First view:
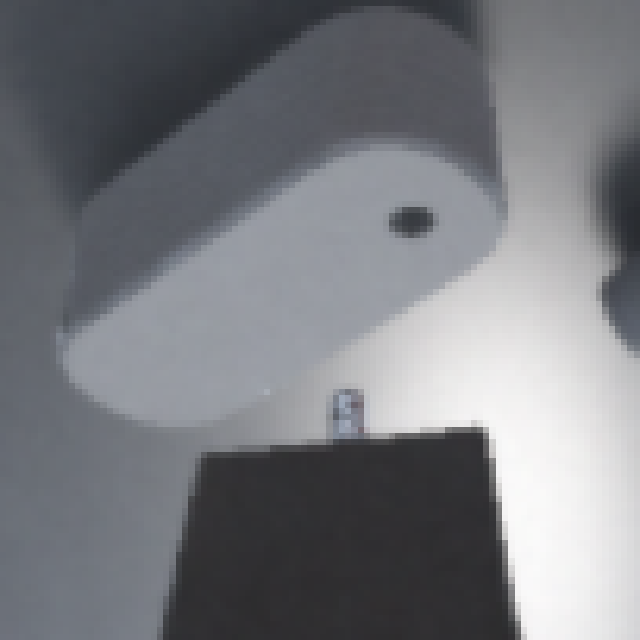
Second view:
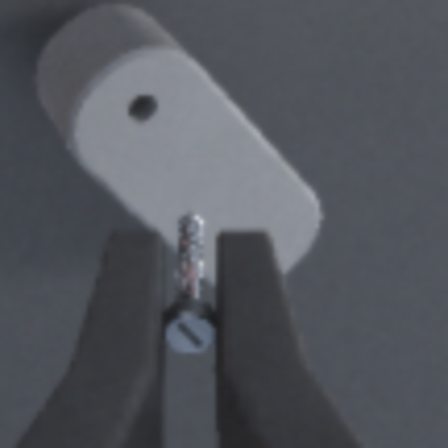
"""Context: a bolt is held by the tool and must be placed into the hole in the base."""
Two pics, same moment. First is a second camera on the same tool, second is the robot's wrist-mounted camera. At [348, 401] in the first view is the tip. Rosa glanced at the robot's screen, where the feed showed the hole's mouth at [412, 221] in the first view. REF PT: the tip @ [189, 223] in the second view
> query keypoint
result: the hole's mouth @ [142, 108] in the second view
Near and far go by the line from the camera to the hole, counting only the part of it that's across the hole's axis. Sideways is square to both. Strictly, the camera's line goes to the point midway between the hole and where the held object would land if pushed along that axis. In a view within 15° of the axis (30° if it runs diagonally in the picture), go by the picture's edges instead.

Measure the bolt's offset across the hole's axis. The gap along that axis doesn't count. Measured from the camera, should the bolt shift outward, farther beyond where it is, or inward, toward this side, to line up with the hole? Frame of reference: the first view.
Outward

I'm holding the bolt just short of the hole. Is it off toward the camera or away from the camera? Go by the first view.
It's off toward the camera.

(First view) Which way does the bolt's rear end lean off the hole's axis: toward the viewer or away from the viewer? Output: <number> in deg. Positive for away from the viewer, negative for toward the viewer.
-22

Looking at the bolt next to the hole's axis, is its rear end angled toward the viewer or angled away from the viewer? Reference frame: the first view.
toward

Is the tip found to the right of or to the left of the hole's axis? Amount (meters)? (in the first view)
left, 0.0062 m

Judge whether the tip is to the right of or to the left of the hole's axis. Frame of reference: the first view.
left

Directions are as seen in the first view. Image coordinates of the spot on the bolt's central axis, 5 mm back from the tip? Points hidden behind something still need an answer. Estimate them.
[347, 433]

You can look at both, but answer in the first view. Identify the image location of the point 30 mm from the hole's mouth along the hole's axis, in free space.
[428, 494]

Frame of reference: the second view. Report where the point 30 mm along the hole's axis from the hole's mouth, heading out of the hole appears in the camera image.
[231, 216]

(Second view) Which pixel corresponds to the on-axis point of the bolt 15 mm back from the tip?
[189, 292]

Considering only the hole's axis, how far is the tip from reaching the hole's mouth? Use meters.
0.0211 m

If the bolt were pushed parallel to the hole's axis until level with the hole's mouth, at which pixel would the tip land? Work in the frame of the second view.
[133, 147]

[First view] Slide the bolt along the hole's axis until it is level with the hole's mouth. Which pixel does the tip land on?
[344, 217]

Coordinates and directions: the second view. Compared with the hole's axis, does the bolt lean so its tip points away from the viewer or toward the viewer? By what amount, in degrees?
away, 14°

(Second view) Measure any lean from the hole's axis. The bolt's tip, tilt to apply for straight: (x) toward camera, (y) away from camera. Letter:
x
